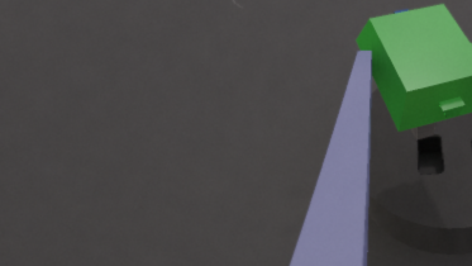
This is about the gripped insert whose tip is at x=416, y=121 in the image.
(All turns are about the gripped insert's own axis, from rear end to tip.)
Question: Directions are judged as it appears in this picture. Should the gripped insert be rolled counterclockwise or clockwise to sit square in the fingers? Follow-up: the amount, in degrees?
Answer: 18.6 degrees clockwise

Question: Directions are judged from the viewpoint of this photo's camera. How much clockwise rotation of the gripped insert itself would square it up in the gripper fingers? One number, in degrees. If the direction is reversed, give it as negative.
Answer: 18.6

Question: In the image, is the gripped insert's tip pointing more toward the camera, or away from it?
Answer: Away

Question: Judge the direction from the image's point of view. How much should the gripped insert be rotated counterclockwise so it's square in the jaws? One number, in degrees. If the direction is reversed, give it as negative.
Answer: -18.6

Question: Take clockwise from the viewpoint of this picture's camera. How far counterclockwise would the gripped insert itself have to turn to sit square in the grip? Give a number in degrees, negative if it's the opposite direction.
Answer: -18.6
